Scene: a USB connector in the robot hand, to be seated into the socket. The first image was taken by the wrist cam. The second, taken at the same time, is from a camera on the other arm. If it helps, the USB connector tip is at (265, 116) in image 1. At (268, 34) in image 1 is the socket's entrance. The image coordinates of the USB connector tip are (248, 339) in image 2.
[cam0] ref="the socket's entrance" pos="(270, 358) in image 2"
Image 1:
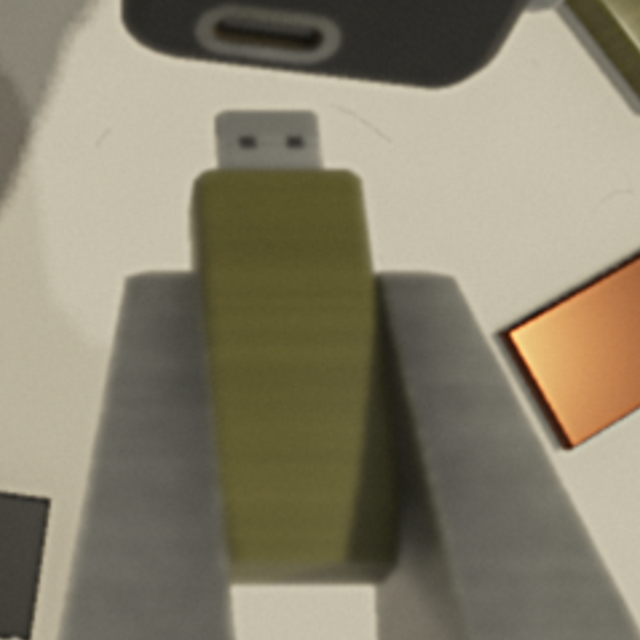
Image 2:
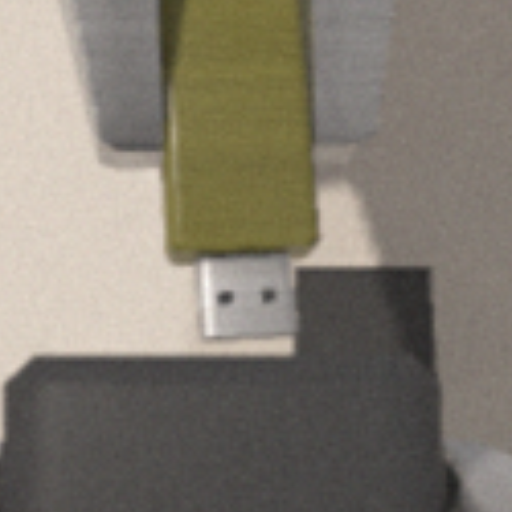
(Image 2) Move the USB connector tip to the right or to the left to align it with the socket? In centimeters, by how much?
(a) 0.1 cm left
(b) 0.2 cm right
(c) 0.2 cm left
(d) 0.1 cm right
b
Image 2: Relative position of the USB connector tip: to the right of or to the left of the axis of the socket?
left
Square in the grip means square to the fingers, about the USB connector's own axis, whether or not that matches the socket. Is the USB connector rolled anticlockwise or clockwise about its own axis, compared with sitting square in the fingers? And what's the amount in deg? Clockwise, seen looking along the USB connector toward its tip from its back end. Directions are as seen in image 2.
0°
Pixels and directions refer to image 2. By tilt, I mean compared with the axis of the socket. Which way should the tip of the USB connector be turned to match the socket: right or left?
Left
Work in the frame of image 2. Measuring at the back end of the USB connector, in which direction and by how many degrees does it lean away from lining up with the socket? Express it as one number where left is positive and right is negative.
+4°
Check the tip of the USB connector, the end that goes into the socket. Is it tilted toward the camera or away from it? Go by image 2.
Toward the camera
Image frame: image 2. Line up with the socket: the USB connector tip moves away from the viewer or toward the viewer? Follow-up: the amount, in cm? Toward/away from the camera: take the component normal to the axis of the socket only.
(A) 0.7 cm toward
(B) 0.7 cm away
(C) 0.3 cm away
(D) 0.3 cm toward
A
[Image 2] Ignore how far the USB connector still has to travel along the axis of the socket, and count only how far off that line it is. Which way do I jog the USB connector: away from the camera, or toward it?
toward
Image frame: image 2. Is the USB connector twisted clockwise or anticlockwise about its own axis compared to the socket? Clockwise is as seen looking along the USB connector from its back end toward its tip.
anticlockwise
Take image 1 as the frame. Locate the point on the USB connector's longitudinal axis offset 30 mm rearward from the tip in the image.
(298, 481)
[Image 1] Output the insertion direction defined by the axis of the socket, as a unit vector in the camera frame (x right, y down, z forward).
[0.06, -0.83, 0.55]
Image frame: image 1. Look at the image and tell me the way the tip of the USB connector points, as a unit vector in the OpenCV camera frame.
[0.00, -0.88, 0.48]
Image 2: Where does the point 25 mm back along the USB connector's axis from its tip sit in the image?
(228, 53)
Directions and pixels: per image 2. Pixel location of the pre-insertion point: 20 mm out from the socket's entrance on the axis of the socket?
(269, 104)
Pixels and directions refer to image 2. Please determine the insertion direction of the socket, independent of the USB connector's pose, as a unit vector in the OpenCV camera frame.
[0.00, 0.99, -0.15]
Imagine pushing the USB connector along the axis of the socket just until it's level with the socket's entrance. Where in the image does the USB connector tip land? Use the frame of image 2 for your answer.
(248, 360)
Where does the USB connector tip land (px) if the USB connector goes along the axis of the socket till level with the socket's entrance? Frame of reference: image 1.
(265, 99)
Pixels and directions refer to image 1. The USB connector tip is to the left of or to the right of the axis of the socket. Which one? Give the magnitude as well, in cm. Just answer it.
0.0 cm
